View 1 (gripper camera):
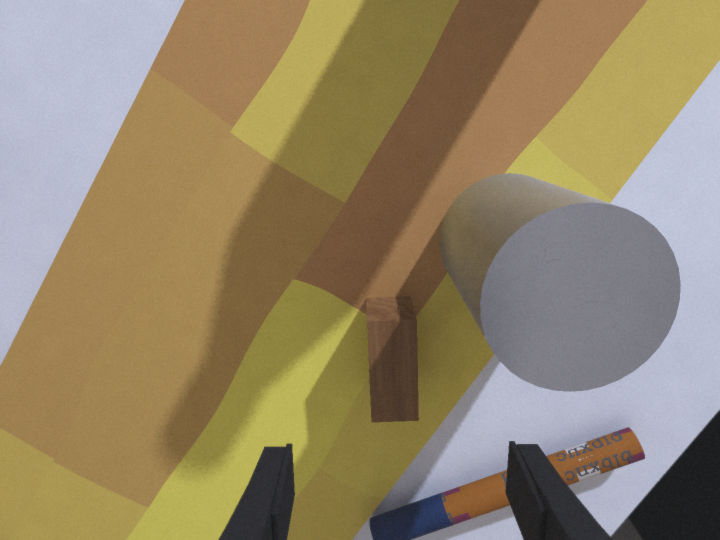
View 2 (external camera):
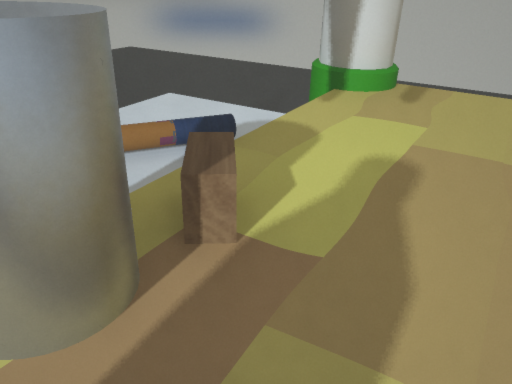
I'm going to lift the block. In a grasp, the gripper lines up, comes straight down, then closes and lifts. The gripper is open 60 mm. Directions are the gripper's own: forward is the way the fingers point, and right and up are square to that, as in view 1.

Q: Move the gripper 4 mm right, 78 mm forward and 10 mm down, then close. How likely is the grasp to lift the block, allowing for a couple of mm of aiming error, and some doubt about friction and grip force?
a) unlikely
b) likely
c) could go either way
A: a

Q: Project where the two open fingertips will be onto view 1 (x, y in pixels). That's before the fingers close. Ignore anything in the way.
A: (325, 375) and (466, 374)
